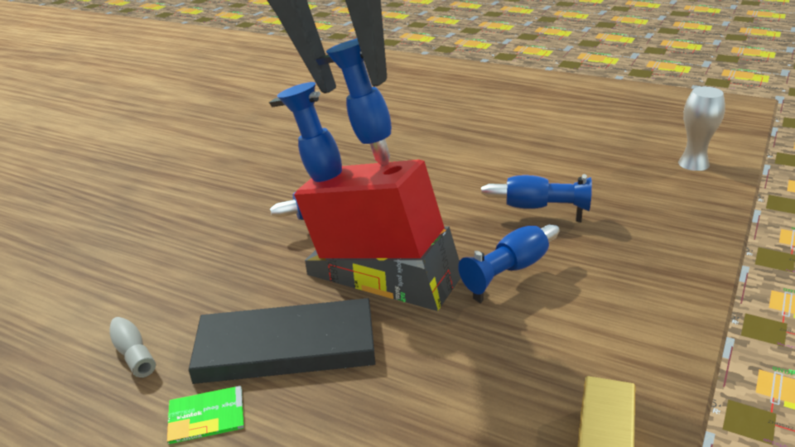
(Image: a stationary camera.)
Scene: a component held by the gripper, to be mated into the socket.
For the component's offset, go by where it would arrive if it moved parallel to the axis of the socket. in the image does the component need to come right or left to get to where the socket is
right
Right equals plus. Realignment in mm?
2.8 mm
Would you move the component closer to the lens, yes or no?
Yes
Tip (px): [384, 164]
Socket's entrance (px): [392, 170]
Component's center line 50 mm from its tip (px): [354, 72]
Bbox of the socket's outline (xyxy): [383, 165, 401, 174]
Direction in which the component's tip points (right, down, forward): [0.29, 0.87, 0.41]
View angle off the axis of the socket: 70 deg
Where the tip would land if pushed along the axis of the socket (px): [385, 164]
